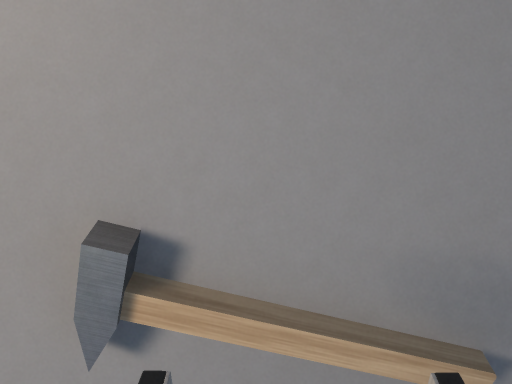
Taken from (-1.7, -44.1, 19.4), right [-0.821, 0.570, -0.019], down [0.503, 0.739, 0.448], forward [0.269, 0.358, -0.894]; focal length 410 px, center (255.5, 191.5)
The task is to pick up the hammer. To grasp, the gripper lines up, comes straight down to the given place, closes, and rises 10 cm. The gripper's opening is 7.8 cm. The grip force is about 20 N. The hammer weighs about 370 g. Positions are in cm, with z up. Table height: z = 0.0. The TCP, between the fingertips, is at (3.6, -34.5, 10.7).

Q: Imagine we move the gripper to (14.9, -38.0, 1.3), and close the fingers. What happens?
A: It's held firmly, and lifts cleanly.

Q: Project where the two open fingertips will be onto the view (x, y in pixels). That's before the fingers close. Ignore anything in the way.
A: (10, 277) and (149, 277)

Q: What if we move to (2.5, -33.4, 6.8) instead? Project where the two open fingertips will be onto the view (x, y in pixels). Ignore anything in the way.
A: (229, 303) and (428, 303)

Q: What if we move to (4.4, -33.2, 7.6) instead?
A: (193, 341) and (392, 341)

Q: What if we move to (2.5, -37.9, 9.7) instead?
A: (132, 273) and (398, 273)

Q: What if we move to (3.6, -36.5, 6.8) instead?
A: (159, 262) and (367, 262)

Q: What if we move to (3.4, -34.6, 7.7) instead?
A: (190, 310) and (401, 310)

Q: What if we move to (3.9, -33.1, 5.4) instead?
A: (213, 299) and (391, 299)
